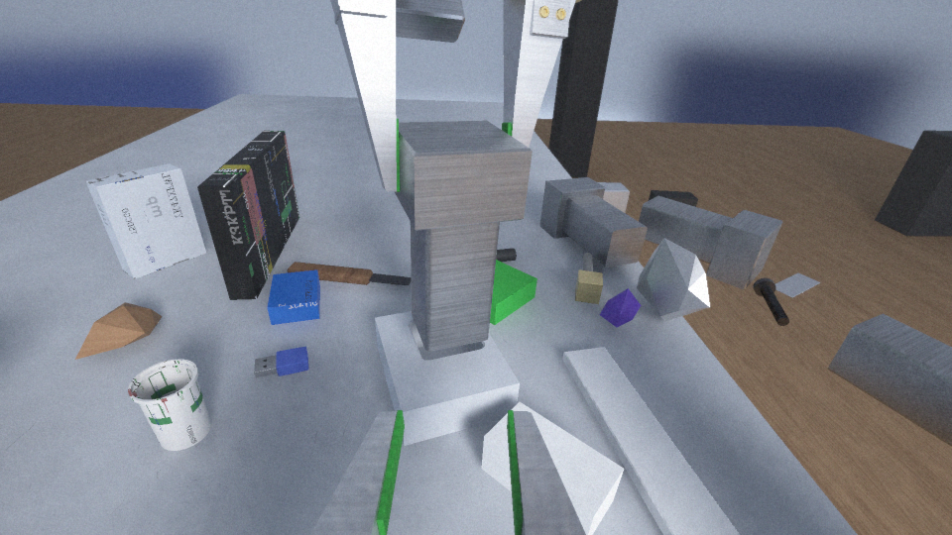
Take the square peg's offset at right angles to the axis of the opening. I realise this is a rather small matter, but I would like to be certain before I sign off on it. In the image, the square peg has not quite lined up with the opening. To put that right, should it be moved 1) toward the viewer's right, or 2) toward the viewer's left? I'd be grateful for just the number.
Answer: 2
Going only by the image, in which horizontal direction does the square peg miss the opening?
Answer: Rightward
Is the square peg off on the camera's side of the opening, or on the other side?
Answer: the camera's side
